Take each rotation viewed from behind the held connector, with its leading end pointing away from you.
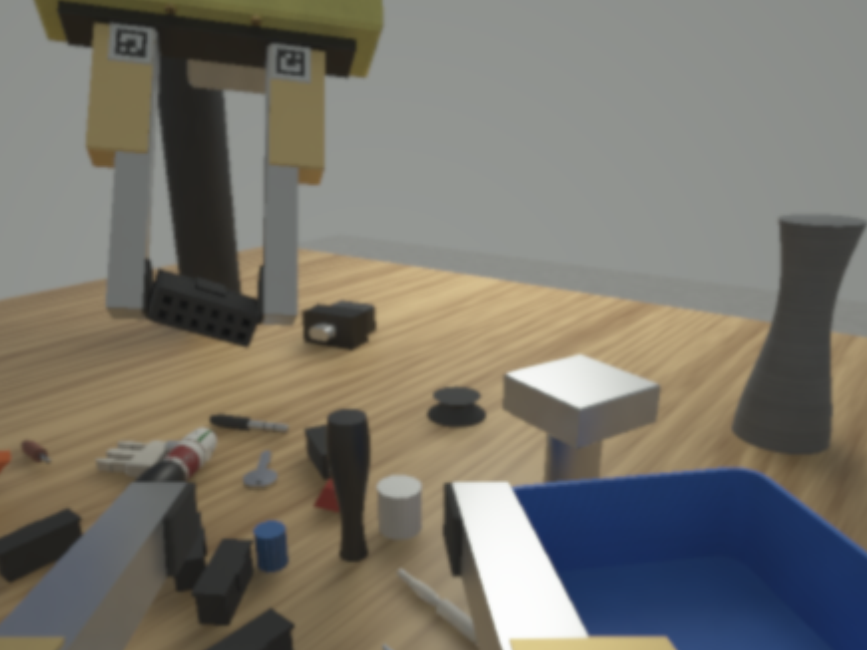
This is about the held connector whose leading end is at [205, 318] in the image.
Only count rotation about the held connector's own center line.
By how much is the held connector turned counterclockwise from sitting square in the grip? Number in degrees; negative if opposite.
17
